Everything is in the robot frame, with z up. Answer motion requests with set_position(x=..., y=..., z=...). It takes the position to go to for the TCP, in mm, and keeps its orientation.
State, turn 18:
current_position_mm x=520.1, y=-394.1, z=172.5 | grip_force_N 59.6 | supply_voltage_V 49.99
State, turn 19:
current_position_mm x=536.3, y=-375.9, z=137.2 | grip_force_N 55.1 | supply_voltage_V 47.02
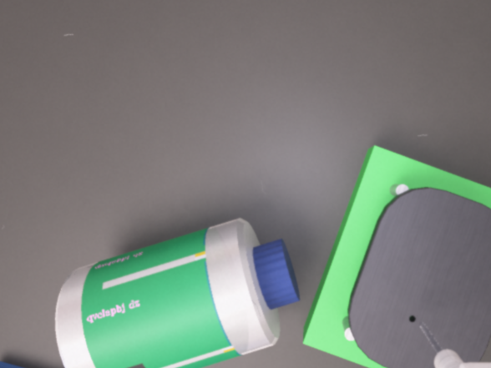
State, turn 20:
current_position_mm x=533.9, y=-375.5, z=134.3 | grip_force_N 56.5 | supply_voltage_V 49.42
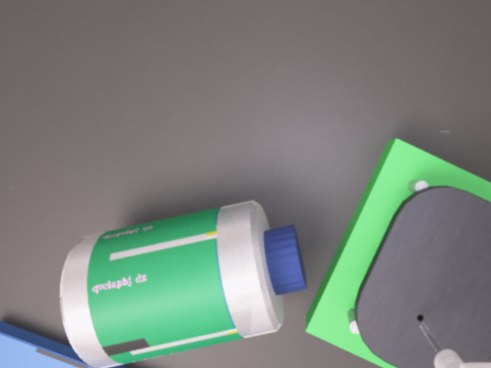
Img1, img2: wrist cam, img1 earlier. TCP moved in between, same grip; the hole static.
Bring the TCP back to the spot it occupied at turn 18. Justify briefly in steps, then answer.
Now at x=533.9, y=-375.5, z=134.3
Move by x=-13.8, y=-18.6, z=38.2
x: 533.9 - 13.8 = 520.1
y: -375.5 - 18.6 = -394.1
z: 134.3 + 38.2 = 172.5
Final answer: set_position(x=520.1, y=-394.1, z=172.5)
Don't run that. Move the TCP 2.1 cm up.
set_position(x=533.9, y=-375.5, z=155.3)
